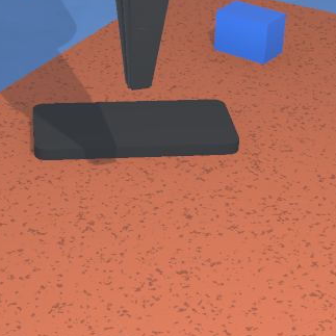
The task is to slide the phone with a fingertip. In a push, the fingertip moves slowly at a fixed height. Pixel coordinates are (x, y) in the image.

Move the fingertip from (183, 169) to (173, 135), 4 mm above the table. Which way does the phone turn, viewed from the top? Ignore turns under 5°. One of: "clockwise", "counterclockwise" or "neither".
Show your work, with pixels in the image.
In the image, it goes mostly up.
The center of mass is at (133, 128).
The push's line passes right of the center of mass.
Pushing up, right of the center of mass, turns it counterclockwise.
Answer: counterclockwise
